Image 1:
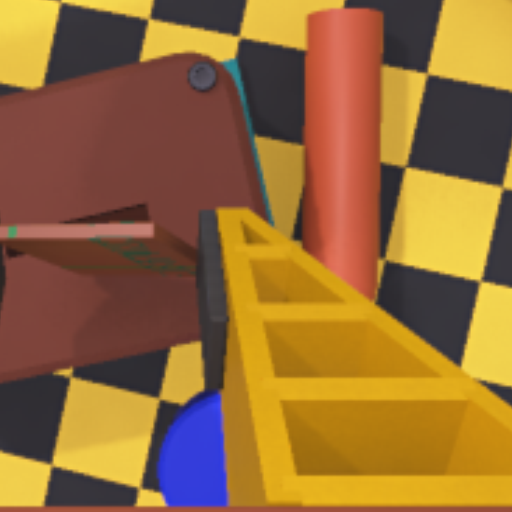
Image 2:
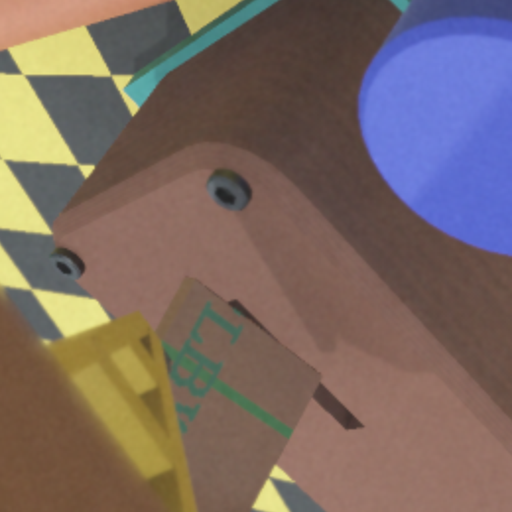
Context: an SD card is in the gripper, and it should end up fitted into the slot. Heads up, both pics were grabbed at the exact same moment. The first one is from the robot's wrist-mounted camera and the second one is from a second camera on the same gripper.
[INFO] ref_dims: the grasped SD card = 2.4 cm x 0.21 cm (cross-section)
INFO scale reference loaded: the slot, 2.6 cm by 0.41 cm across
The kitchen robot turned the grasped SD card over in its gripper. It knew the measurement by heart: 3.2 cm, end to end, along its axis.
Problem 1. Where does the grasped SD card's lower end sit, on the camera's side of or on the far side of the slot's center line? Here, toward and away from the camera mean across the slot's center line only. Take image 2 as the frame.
Camera's side
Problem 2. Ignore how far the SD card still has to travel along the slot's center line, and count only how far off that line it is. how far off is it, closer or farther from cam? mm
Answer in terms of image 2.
closer, 13.3 mm
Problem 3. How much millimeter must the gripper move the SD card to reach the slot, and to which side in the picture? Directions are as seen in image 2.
6.3 mm to the right
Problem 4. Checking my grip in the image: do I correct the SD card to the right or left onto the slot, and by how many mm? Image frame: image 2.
Right, 6.3 mm
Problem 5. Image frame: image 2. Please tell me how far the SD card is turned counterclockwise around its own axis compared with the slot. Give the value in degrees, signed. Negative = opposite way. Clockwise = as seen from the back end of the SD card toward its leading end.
-13
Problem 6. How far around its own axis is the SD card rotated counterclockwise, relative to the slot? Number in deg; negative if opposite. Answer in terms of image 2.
-13
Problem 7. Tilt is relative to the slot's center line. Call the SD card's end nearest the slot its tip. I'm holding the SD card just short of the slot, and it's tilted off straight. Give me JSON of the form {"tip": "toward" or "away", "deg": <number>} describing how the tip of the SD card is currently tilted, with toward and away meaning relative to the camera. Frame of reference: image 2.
{"tip": "toward", "deg": 19}
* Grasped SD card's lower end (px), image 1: [149, 270]
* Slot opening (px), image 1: [76, 231]
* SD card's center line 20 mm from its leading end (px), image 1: [103, 247]
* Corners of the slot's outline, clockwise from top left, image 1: [2, 235], [146, 202], [151, 226], [7, 258]
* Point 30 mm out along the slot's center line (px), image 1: [36, 235]
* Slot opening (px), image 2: [293, 367]
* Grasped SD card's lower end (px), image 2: [258, 327]
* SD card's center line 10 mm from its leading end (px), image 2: [218, 401]
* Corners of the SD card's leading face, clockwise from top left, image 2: [185, 275], [196, 278], [323, 375], [312, 371]
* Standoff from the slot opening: 5.1 mm
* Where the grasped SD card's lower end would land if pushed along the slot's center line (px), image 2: [277, 296]
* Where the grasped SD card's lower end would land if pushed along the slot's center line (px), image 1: [152, 268]
